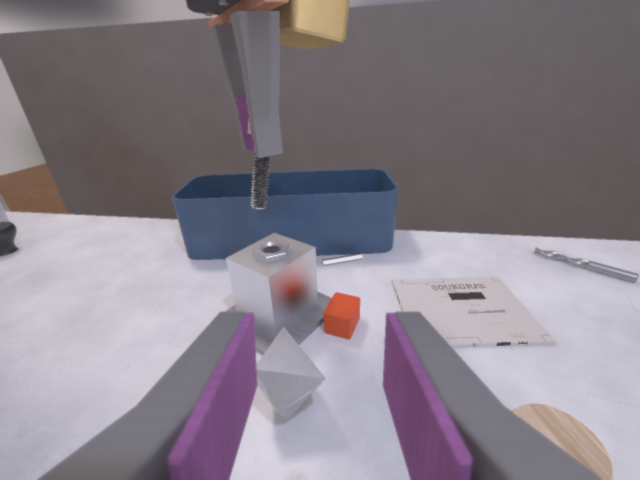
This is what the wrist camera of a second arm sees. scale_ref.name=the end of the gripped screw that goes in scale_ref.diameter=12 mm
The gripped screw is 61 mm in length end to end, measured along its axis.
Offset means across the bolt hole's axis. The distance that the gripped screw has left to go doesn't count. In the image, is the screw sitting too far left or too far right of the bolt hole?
Left
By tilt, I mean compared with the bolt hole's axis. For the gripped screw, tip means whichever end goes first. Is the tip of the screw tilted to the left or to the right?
The tip is tilted to the left.
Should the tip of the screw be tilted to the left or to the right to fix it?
The tip should be tilted to the right.
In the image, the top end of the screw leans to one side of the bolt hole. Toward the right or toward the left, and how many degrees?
Toward the right, 11°
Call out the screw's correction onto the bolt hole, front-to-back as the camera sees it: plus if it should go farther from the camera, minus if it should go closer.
-12.4 mm
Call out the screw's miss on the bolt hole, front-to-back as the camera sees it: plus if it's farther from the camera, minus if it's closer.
+12.4 mm
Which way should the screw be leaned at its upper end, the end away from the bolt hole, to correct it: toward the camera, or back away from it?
Toward the camera
